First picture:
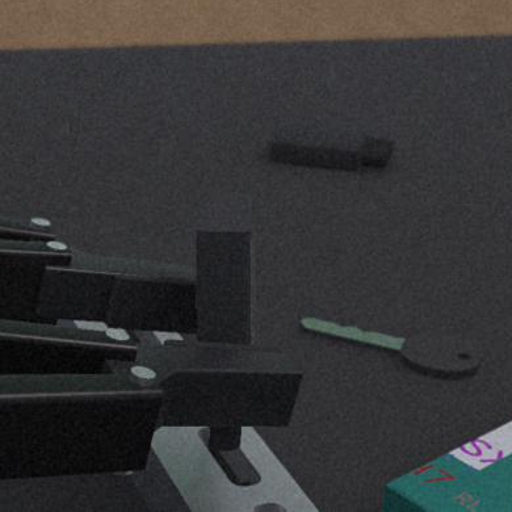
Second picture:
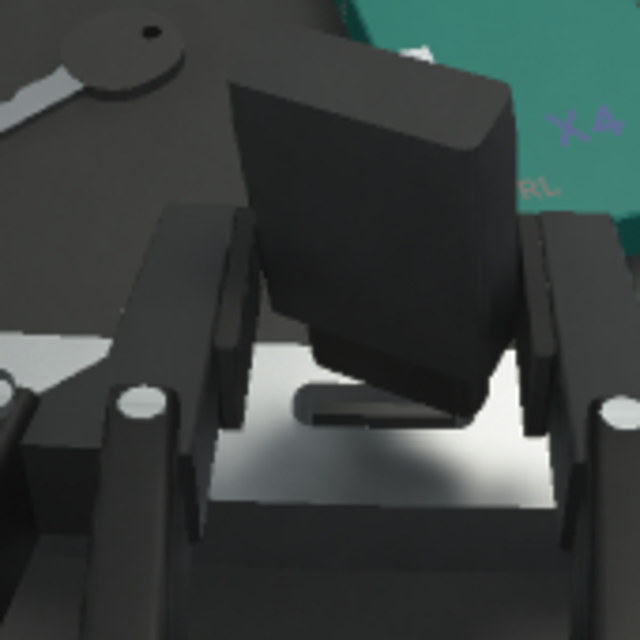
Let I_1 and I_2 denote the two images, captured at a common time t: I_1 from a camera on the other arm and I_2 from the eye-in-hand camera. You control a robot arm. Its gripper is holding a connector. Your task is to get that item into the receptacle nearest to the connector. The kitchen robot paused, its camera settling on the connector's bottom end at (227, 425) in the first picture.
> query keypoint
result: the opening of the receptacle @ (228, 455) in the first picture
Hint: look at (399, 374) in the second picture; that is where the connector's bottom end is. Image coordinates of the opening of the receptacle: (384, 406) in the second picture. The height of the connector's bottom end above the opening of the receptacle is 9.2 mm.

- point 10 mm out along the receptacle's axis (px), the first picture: (229, 416)
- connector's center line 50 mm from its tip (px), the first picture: (226, 212)
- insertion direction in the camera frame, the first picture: [0.00, 0.95, 0.32]
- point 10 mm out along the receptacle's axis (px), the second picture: (385, 362)
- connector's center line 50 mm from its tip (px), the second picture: (366, 83)
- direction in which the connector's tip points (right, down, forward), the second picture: [0.06, 0.73, 0.68]
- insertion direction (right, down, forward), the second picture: [-0.03, 0.73, 0.68]
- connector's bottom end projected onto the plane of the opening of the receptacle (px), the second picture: (397, 414)
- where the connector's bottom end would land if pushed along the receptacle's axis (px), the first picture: (226, 460)
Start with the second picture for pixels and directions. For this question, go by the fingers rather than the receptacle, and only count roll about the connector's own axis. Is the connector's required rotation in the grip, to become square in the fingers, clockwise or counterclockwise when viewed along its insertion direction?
Counterclockwise
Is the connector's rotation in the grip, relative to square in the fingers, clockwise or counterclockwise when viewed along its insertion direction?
Clockwise
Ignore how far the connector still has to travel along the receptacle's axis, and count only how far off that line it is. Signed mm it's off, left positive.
-1.8 mm
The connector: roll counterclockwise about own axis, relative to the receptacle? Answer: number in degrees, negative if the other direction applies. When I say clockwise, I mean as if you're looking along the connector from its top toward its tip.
-26
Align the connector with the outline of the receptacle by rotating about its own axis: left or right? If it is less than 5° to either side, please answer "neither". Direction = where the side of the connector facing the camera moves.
right
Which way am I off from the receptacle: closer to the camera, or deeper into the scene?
Closer to the camera.
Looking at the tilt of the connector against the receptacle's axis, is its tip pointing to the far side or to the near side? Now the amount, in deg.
0°
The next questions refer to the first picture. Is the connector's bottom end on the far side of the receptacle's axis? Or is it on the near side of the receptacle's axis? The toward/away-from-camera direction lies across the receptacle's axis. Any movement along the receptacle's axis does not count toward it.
near side
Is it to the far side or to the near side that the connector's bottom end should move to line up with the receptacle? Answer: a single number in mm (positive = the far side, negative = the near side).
2.2
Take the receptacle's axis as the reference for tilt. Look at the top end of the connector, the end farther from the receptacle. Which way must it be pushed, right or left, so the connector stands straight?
Right
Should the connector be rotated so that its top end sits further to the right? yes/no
yes
